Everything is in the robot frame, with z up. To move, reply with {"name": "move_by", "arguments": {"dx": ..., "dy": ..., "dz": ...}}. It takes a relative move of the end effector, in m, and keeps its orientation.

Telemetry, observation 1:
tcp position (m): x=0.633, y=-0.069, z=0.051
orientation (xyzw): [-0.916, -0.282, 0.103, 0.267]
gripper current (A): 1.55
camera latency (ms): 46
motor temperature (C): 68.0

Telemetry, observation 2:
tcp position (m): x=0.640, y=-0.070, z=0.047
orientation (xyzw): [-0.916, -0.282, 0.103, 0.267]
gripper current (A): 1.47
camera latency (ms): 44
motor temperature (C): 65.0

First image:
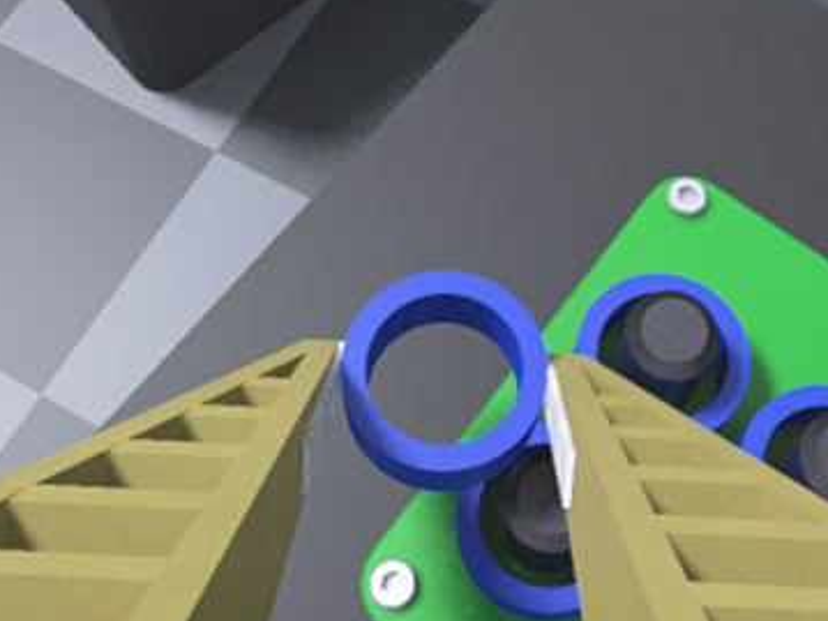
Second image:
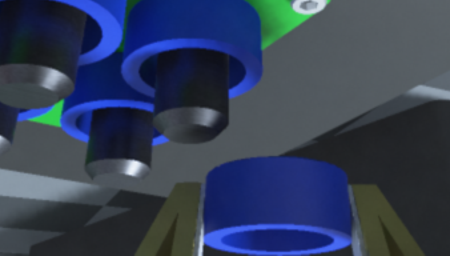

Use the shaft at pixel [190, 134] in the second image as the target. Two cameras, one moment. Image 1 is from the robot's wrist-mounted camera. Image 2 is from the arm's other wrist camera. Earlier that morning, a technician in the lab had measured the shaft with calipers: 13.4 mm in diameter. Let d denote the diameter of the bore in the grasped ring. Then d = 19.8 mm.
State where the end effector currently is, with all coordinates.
x=0.640, y=-0.070, z=0.047

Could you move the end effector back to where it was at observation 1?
{"name": "move_by", "arguments": {"dx": -0.007, "dy": 0.001, "dz": 0.004}}

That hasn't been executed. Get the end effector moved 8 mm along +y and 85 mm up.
{"name": "move_by", "arguments": {"dx": 0.000, "dy": 0.008, "dz": 0.085}}
